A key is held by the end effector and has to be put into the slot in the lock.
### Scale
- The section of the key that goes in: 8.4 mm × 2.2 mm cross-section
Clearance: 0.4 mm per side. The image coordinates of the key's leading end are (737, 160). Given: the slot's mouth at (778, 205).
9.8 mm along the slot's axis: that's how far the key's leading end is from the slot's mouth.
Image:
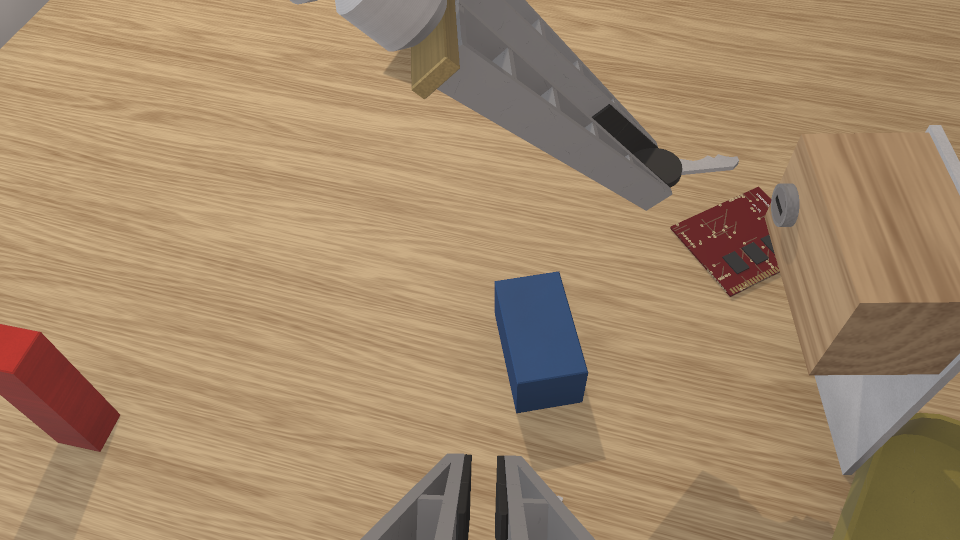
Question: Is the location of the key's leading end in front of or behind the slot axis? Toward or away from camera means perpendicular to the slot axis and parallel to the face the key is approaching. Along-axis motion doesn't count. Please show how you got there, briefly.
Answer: Leading end at (737, 160), slot at (778, 205)
Gap along the axis ≈ 9.8 mm
Pushed straight in, it lands at (761, 160)
Its miss has a component of 19.2 px away from the viewer
Scale that way ≈ 0.88 px/mm
Offset = 19.2 / 0.88 = 21.8 mm
=> behind

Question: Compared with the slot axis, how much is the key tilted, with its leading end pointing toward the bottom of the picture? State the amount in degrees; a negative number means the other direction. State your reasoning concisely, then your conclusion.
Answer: Leading end at (737, 160)
30 mm back along its center line: (667, 167)
If it were straight, that would be at (666, 161)
The difference has a component of 6.2 px toward the bottom of the picture
At about 2.37 px/mm, that's 6.2 / 2.37 = 2.6 mm
Its rear end leans asin(2.6 / 30) = 5° that way, so its leading end points toward the top of the picture
=> -5

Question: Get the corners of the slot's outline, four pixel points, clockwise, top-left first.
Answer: (777, 194), (782, 211), (780, 216), (775, 199)

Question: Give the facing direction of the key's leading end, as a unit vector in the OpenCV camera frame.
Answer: [1.00, -0.10, -0.02]
